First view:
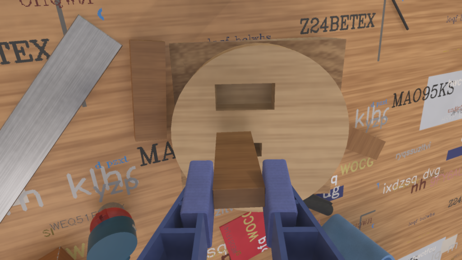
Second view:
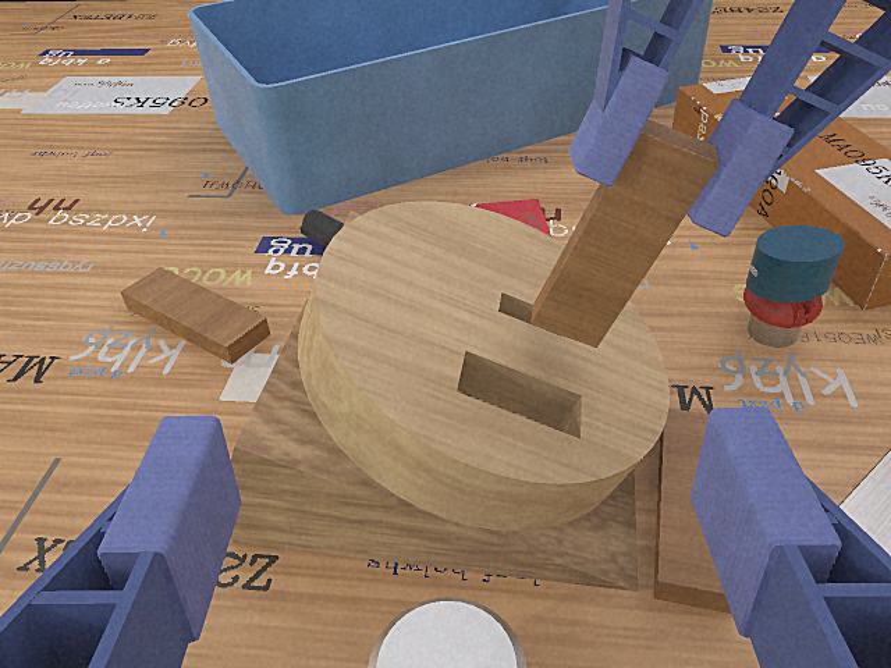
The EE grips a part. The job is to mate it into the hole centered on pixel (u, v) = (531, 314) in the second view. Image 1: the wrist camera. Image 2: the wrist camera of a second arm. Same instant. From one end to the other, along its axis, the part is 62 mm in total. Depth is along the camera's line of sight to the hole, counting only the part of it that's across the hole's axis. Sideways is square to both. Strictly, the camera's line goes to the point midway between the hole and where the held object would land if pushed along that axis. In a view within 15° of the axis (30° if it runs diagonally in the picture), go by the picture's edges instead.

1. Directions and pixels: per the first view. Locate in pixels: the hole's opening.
(245, 150)

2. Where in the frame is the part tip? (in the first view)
(233, 138)

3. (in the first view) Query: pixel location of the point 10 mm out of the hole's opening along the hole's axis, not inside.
(246, 156)

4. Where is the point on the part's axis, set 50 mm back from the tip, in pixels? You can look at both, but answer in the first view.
(237, 182)

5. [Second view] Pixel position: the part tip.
(564, 326)

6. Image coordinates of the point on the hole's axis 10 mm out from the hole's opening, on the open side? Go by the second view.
(546, 290)

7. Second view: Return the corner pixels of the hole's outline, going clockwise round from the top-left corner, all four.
(501, 292), (563, 316), (561, 336), (498, 311)

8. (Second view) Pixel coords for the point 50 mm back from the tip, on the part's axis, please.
(653, 180)

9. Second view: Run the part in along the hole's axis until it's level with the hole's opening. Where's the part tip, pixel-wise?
(550, 347)

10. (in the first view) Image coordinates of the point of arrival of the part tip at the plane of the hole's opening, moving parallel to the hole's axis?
(233, 133)

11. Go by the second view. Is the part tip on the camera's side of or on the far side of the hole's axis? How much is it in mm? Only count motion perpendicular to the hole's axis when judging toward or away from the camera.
Camera's side, 8.7 mm

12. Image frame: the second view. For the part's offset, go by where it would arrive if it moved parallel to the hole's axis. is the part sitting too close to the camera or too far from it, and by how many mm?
too close to the camera, 8.7 mm

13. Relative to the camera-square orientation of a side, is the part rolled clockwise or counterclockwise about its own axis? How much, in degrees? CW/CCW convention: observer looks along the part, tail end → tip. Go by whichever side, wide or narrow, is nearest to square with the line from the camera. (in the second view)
Counterclockwise, 18°

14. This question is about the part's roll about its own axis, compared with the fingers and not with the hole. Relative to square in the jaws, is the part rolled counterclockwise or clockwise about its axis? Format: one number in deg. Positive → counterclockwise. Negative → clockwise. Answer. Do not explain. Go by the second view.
+1

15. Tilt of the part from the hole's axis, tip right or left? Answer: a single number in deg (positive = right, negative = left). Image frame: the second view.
+2

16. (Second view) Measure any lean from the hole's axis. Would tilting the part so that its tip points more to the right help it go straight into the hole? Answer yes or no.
no
